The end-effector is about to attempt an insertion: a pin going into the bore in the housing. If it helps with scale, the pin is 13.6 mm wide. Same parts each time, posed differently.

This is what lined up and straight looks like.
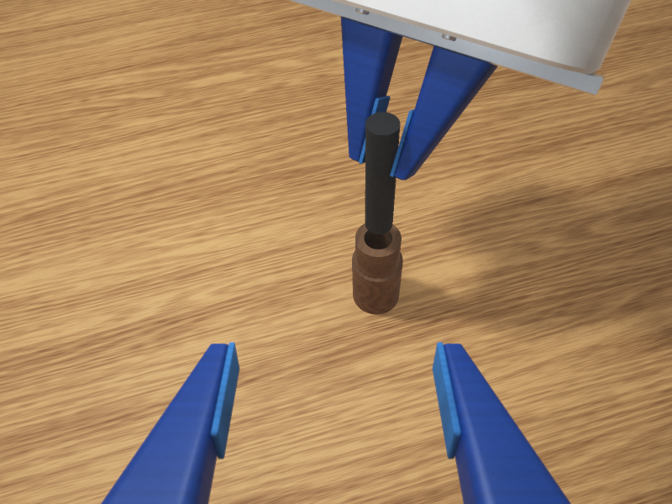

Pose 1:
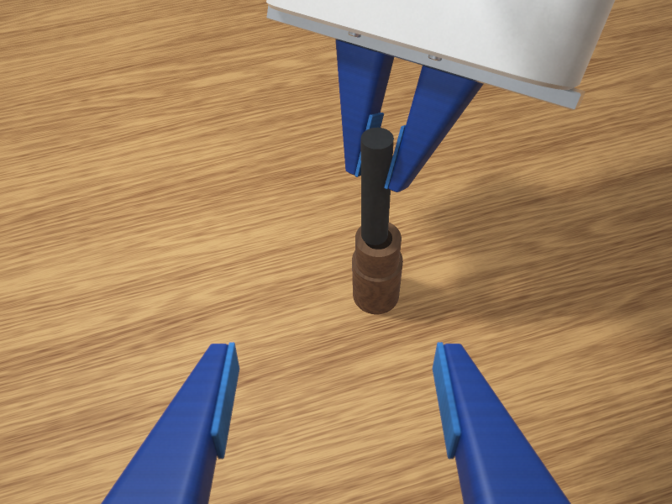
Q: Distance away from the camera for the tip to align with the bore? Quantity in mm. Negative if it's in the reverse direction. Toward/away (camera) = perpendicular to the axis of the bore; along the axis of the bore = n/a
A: -1
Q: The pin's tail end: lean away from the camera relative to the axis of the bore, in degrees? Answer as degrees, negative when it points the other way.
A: 2
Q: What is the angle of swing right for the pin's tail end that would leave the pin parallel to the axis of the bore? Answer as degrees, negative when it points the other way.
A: 0
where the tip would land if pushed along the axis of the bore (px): [374, 235]
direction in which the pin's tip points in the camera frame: [0.04, 0.61, 0.80]

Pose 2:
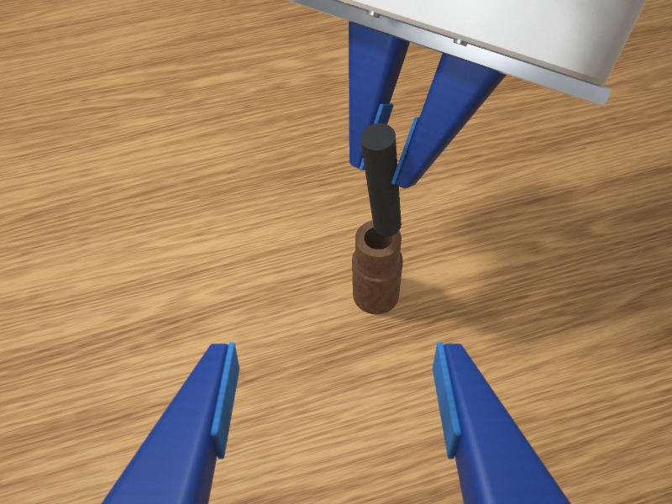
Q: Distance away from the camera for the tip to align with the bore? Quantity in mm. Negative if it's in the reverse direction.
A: 1
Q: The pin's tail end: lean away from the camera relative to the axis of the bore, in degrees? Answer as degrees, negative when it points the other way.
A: -6
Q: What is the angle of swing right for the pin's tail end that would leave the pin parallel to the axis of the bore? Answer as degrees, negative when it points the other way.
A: 5
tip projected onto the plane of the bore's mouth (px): [386, 240]
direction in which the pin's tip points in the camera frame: [0.14, 0.49, 0.86]
